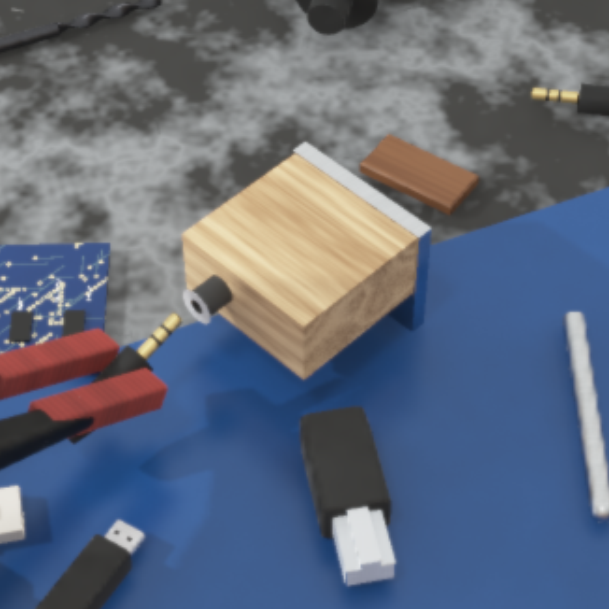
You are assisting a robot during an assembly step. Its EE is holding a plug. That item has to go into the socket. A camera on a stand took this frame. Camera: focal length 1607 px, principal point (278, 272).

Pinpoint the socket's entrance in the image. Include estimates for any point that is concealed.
(196, 306)
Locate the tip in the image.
(178, 316)
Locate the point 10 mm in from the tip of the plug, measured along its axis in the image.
(151, 345)
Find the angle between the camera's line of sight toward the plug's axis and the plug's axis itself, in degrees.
81
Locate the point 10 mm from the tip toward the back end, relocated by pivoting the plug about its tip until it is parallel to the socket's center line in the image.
(148, 338)
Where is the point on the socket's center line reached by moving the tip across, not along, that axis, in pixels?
(181, 317)
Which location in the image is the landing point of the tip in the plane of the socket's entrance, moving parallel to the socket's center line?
(193, 305)
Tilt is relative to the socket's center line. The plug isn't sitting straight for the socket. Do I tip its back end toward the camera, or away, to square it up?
Toward
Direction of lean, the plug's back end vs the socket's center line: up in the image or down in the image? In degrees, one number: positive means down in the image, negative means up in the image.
10
